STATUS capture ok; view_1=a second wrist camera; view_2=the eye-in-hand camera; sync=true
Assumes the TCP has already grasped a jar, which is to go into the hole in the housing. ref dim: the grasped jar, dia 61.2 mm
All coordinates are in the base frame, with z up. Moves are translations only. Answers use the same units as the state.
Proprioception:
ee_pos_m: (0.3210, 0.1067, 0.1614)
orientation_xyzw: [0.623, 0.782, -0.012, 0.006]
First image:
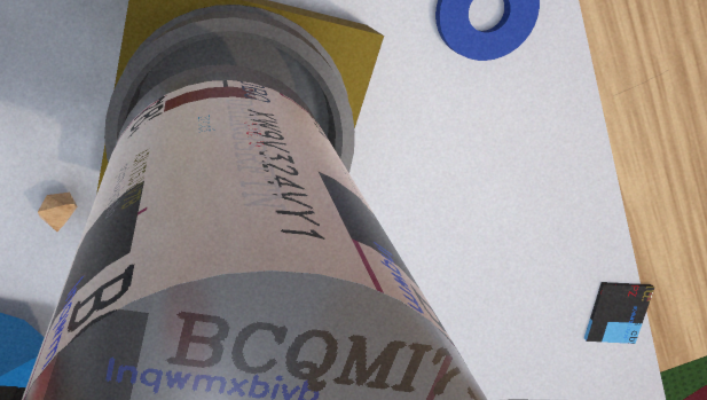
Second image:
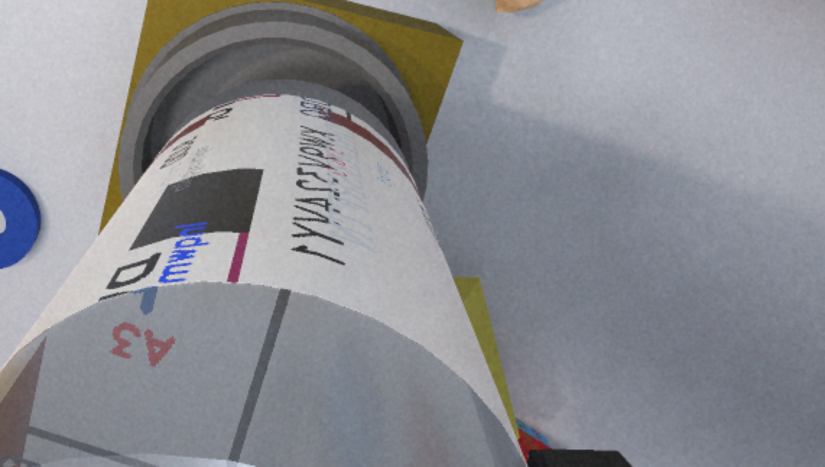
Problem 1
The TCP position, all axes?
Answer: (0.3210, 0.1067, 0.1614)
